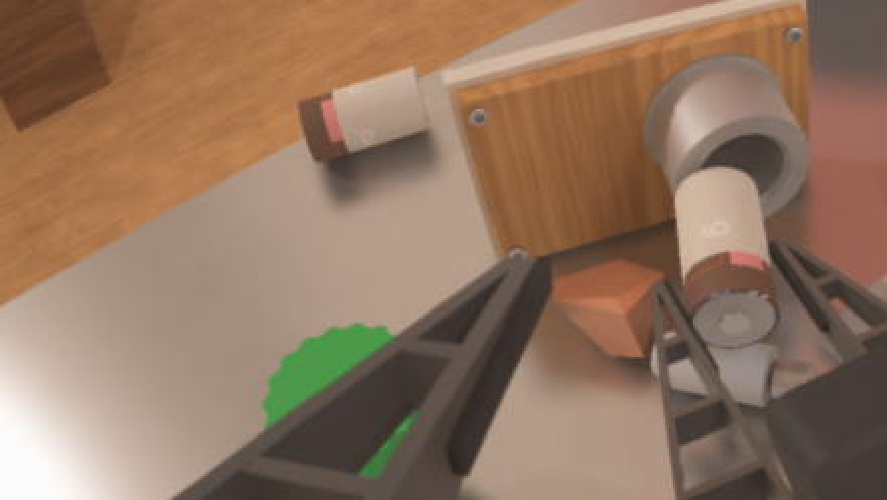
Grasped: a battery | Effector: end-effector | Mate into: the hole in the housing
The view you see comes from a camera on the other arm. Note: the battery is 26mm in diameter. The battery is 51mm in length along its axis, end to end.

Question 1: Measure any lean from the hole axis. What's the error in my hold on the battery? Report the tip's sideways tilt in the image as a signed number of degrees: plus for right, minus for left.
13°
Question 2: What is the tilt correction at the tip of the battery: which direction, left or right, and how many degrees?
Left, 13°
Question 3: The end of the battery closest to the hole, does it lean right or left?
It leans right.
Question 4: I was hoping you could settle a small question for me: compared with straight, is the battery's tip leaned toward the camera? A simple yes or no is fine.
No
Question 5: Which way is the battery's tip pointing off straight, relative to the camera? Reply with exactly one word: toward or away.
away
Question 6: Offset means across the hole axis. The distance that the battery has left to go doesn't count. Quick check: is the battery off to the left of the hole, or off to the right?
It's off to the left.
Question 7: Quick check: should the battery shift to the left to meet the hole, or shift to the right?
It should shift to the right.
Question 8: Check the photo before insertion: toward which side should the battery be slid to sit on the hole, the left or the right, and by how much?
The right, 10.9 mm
